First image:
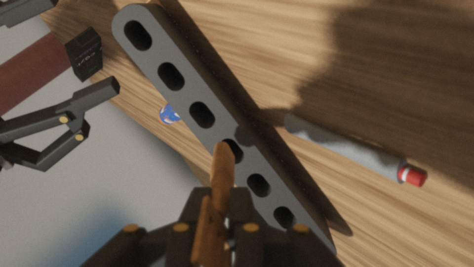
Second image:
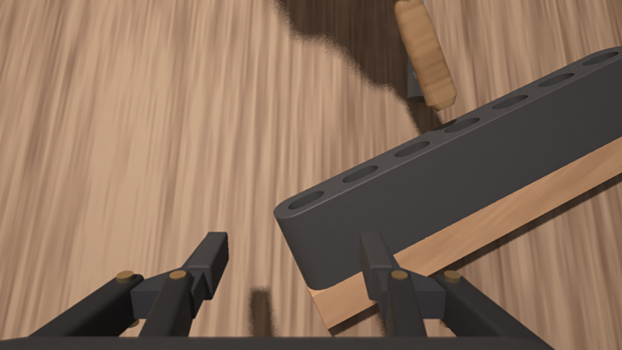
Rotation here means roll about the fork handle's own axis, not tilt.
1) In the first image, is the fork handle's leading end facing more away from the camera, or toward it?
Away
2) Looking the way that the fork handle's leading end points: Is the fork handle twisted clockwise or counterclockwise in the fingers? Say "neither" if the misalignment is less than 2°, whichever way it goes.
Counterclockwise
